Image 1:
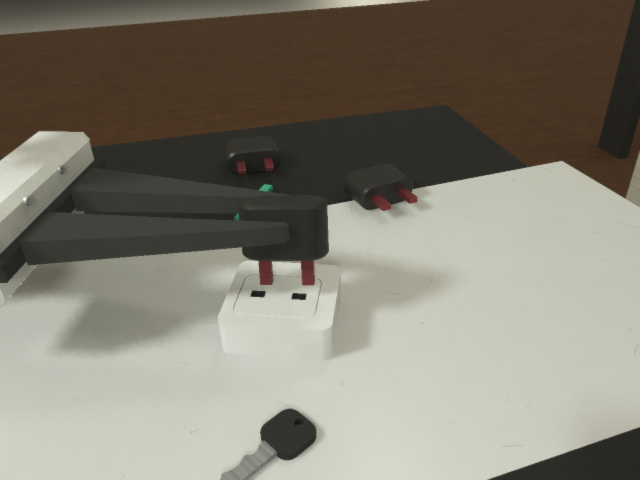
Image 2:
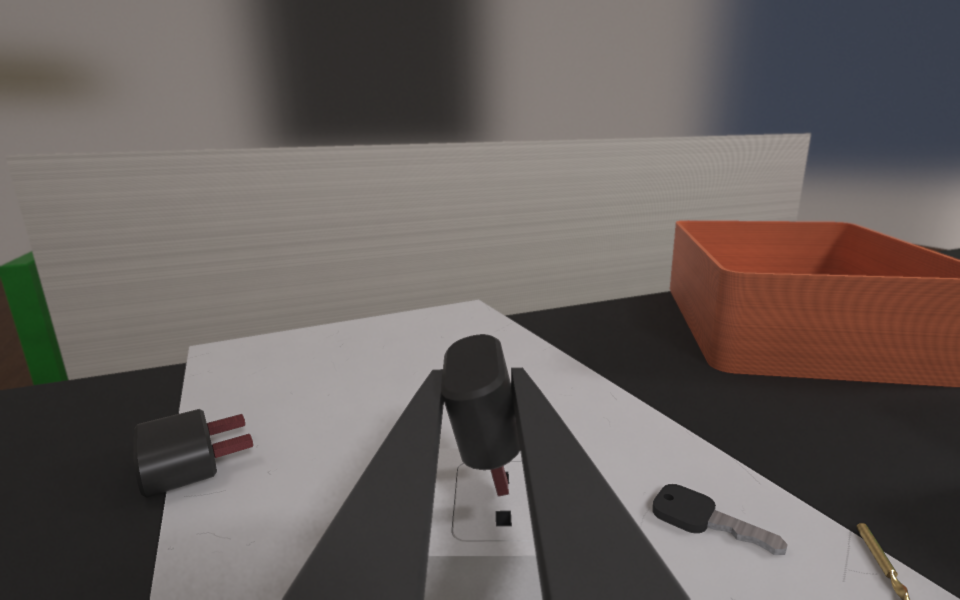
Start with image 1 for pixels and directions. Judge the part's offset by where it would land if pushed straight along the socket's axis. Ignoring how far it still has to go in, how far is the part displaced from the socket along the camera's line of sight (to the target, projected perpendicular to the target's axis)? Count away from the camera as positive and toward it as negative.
-0.9 mm
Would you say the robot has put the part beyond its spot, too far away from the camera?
No
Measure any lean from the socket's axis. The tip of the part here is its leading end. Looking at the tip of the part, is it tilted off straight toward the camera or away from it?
Toward
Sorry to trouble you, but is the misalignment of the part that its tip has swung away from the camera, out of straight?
No
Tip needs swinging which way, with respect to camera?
Away from the camera.
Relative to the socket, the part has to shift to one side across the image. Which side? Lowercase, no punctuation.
left
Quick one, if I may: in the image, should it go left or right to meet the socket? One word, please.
left
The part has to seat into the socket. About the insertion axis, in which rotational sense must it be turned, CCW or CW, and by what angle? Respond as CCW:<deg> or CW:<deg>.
CW:2
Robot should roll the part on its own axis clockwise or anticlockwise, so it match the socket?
clockwise
